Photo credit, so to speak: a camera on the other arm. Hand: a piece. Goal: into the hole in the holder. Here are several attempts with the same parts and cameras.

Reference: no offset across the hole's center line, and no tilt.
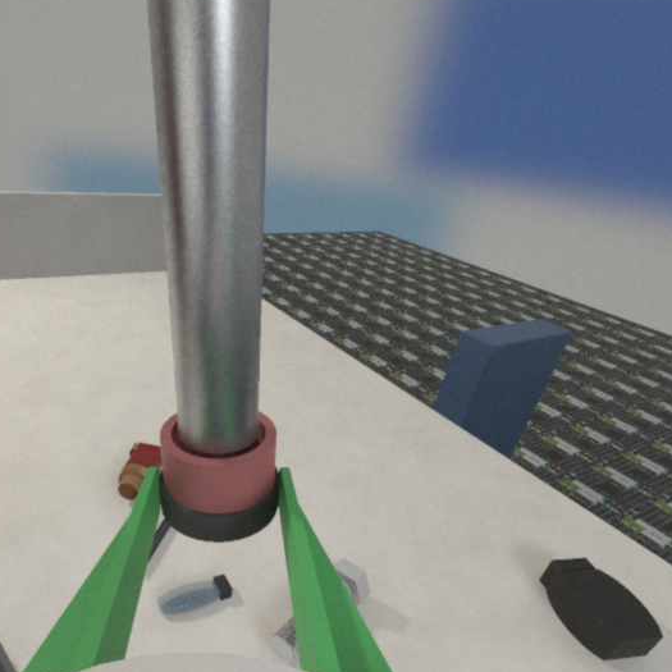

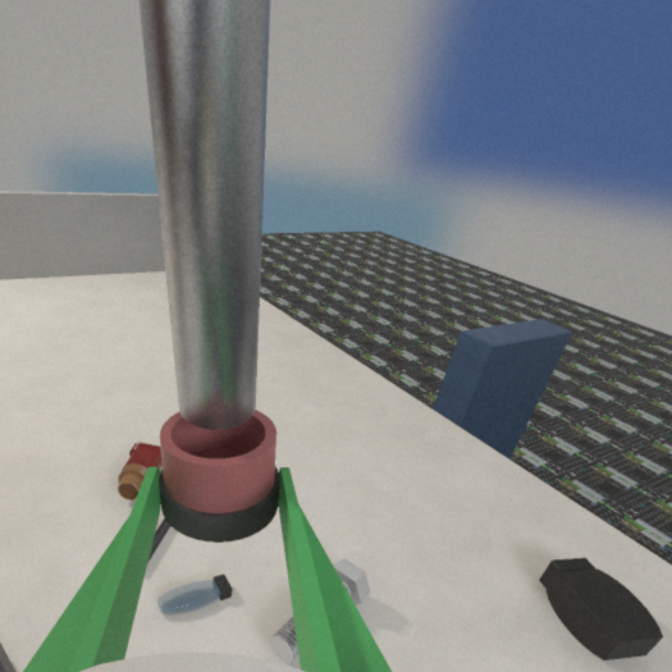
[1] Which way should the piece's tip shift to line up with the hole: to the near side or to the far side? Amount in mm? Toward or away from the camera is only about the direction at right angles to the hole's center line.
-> Near side, 7.2 mm
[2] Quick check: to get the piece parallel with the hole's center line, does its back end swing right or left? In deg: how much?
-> 0°
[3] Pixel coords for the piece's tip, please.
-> (217, 404)

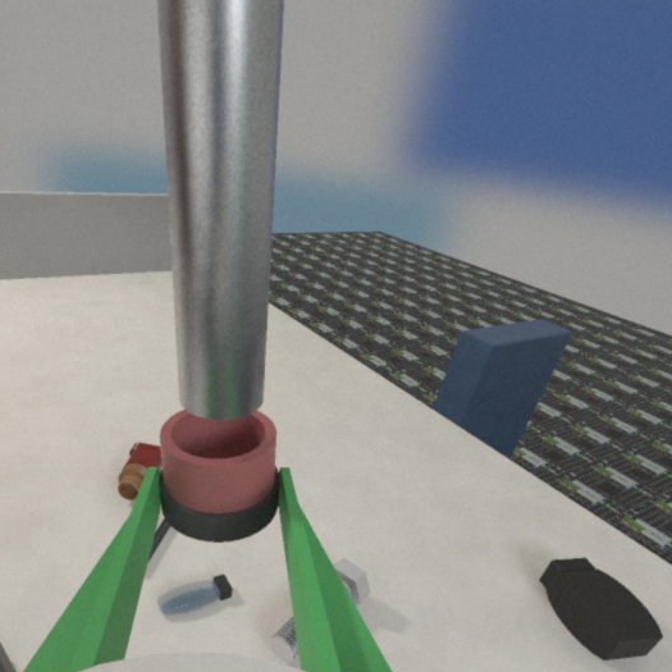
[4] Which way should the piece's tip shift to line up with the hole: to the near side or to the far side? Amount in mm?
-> Far side, 2.1 mm
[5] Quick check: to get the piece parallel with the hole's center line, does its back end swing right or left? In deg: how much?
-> Left, 1°
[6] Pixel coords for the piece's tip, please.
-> (221, 397)
